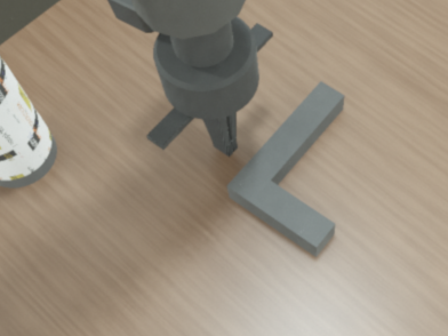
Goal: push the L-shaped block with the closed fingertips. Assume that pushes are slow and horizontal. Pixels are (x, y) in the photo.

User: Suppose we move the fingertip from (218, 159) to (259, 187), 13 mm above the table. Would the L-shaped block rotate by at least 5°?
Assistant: Yes.
